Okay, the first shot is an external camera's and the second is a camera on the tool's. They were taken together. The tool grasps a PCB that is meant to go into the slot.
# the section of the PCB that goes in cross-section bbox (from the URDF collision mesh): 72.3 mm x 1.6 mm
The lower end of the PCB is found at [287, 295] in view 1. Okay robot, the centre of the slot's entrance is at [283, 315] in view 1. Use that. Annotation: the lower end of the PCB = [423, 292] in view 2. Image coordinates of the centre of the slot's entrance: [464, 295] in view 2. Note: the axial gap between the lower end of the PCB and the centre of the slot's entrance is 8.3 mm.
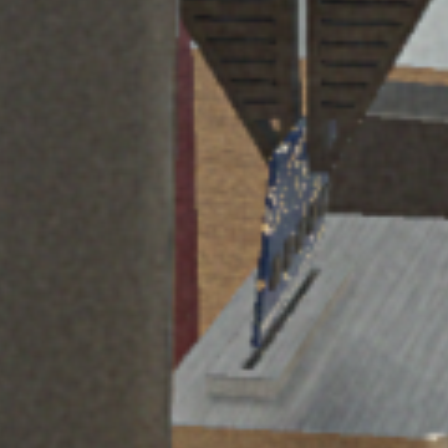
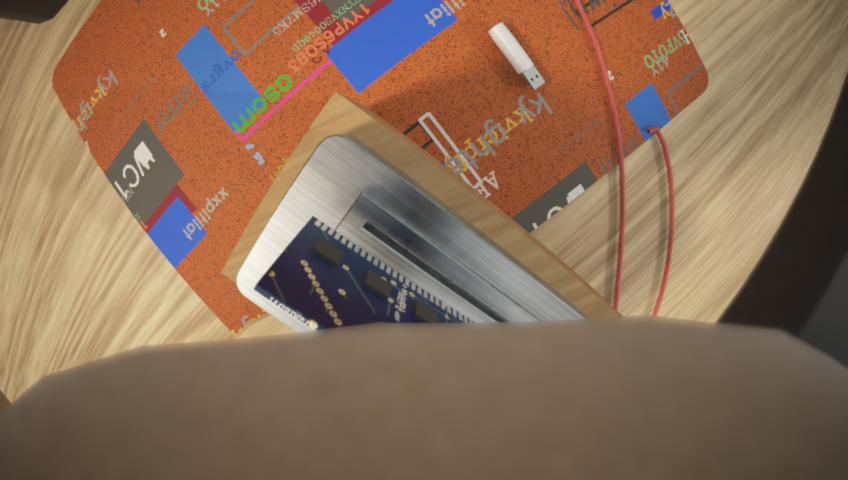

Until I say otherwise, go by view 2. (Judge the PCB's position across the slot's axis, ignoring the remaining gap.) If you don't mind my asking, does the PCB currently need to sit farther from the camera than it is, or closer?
farther

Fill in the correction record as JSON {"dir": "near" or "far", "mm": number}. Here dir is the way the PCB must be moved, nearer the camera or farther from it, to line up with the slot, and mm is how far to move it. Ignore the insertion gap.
{"dir": "far", "mm": 8}

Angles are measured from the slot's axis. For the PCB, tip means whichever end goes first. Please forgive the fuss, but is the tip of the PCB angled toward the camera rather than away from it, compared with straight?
Yes

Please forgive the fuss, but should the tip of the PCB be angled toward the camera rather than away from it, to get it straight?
No

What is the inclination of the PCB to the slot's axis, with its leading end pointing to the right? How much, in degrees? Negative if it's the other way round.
5

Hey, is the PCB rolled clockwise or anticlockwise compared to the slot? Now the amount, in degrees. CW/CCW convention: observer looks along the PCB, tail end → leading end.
anticlockwise, 1 deg

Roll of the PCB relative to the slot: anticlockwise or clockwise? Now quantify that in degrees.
anticlockwise, 1 deg
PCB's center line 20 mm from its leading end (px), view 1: [297, 201]
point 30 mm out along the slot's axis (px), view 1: [281, 175]
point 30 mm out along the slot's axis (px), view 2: [482, 348]
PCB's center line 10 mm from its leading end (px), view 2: [422, 311]
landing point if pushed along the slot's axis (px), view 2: [422, 280]
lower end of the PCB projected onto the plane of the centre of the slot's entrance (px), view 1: [287, 334]

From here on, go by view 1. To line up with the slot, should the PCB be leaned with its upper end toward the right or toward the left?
Its upper end should be leaned toward the left.

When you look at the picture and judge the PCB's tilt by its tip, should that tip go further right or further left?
The tip should go further right.
